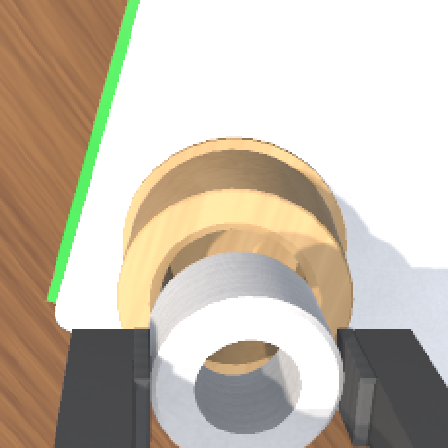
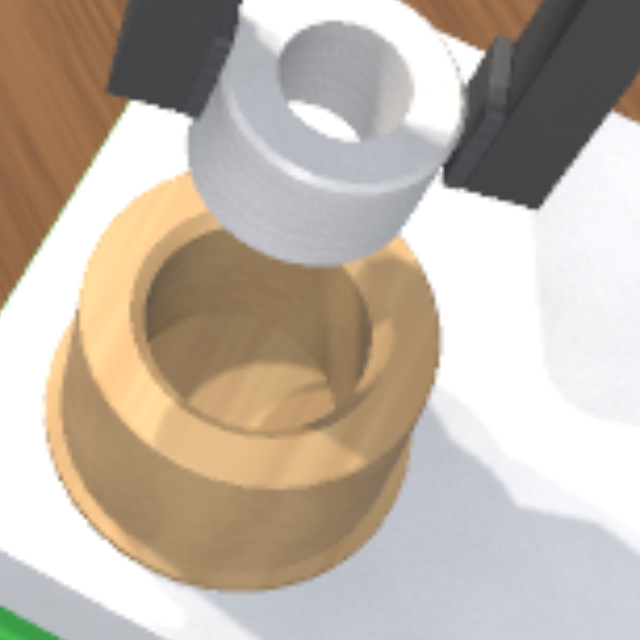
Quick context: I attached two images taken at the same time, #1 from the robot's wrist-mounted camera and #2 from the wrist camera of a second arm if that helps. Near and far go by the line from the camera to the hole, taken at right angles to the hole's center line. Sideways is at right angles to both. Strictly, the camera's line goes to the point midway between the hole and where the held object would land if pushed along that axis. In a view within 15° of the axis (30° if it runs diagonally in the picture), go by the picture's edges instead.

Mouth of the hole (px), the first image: (234, 303)
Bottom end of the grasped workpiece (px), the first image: (235, 332)
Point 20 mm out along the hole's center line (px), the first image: (235, 355)
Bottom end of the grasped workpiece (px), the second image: (303, 159)
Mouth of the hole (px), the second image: (260, 318)
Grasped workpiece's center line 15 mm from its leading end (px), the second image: (341, 88)
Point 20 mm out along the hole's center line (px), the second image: (288, 236)
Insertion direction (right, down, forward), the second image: [-0.02, 0.51, 0.86]
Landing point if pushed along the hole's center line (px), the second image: (266, 268)
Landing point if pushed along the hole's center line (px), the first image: (234, 268)
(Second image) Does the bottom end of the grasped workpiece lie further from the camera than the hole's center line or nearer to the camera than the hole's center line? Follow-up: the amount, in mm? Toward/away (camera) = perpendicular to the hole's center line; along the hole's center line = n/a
Further, 7 mm
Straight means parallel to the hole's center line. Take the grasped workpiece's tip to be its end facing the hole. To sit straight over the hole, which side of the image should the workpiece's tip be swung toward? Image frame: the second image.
Right
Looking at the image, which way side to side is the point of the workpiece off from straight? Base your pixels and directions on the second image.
Left
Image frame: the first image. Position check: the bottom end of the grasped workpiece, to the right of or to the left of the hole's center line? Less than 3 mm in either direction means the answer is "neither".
neither
